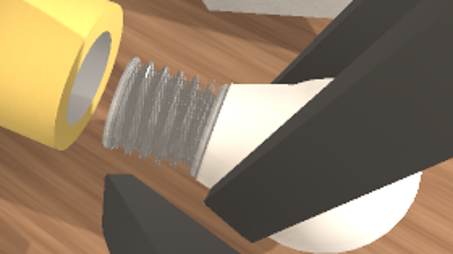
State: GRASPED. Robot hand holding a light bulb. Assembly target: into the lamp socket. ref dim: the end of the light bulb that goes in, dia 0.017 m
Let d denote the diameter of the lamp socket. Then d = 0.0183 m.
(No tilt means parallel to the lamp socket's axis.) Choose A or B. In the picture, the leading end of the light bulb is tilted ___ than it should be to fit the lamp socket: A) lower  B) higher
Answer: A
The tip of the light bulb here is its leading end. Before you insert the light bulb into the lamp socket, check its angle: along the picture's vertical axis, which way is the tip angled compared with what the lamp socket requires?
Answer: Down
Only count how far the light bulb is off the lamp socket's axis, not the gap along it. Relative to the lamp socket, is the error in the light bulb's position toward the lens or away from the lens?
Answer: Toward the lens
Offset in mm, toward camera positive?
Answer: 6.5 mm
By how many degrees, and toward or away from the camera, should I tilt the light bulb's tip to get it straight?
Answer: 5 degrees, away from the camera.
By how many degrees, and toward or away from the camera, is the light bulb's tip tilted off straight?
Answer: 5 degrees, toward the camera.
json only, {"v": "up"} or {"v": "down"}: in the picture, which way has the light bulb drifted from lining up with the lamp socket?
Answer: {"v": "down"}
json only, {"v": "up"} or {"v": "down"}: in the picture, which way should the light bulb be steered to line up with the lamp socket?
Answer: {"v": "up"}
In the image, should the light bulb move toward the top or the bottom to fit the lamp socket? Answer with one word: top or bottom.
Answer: top
